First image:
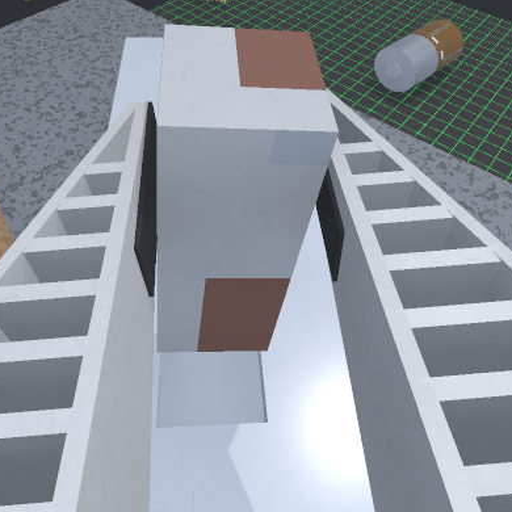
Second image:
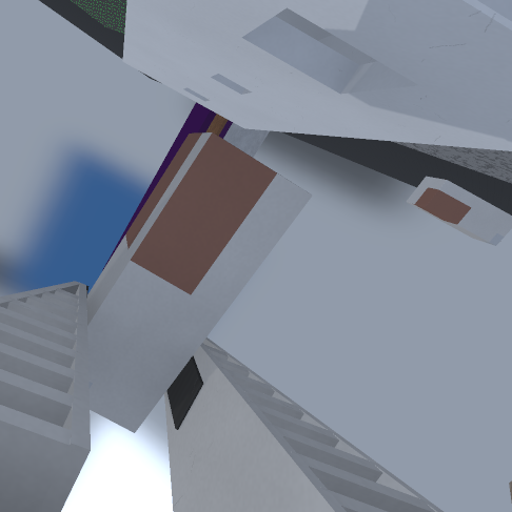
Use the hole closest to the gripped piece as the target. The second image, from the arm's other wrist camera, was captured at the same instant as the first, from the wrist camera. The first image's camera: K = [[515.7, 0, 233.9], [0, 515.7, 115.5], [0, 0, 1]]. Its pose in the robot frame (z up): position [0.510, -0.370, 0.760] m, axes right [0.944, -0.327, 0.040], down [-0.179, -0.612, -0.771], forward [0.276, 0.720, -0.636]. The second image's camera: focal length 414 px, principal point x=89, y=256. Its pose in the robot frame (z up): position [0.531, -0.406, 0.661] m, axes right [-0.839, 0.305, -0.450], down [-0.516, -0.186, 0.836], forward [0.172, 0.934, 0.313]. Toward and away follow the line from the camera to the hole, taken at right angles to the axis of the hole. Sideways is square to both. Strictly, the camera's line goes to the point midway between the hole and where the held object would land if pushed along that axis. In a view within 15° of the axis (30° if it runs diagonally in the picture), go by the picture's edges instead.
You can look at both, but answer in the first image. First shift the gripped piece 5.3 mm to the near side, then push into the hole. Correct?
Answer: No. Swing the gripped piece's back end 3° left and 3° to the far side, pivoting on its leading end. Then make that move, and push it straight in.
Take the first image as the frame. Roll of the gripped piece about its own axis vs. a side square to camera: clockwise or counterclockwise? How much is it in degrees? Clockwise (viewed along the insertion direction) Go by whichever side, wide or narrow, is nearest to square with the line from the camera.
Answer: Counterclockwise, 9°
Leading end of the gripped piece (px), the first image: x=211, y=299
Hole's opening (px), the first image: x=211, y=368
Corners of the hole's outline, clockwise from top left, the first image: x=161, y=321, x=257, y=318, x=267, y=422, x=156, y=427
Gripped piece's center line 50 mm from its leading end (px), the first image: x=233, y=138
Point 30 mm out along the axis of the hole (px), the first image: x=212, y=300
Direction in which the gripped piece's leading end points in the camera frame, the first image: [-0.10, 0.74, 0.67]
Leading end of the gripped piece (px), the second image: x=244, y=160
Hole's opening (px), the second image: x=318, y=58
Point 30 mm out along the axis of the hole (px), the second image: x=227, y=202
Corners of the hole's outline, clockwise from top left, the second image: x=241, y=37, x=286, y=7, x=419, y=85, x=340, y=94
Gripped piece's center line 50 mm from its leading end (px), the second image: x=120, y=342
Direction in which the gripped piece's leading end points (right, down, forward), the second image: [0.50, -0.82, -0.26]
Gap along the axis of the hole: 21.2 mm
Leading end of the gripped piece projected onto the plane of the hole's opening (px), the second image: x=305, y=61
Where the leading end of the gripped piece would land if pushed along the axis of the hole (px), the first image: x=210, y=346
